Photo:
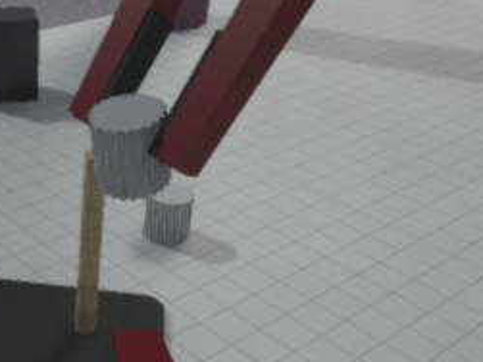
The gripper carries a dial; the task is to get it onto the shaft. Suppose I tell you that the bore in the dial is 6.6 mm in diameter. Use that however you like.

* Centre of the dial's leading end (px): (134, 179)
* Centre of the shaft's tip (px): (96, 153)
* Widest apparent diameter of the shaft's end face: 24 px
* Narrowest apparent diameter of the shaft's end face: 10 px
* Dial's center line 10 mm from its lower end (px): (130, 142)
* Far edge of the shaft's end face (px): (97, 148)
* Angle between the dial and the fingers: 48 deg
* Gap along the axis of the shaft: 6.7 mm
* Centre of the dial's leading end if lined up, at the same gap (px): (98, 130)
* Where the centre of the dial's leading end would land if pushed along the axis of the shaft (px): (131, 204)

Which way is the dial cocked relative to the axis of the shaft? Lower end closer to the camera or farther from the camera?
Farther

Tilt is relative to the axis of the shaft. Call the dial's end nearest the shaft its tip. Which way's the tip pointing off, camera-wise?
Away from the camera.

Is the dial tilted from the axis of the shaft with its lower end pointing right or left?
Right

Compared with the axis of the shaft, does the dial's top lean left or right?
Left

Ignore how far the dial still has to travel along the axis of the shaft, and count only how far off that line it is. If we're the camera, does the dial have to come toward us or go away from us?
away from us

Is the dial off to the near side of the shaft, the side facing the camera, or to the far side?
near
